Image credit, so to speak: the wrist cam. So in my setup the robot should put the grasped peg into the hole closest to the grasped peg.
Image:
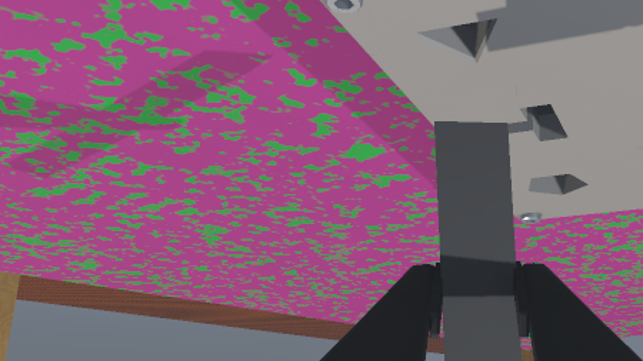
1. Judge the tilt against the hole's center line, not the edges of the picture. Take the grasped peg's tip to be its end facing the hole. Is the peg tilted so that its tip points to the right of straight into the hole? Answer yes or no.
no

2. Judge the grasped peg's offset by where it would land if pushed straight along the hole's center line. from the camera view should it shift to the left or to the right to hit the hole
to the left

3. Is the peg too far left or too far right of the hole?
right

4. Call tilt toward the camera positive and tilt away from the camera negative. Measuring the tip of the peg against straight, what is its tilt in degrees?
+9°

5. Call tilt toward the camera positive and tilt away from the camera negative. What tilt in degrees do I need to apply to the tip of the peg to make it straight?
-9°

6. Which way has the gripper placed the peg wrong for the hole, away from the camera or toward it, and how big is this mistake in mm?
Away from the camera, 2 mm.

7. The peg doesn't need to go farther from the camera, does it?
No, it doesn't.
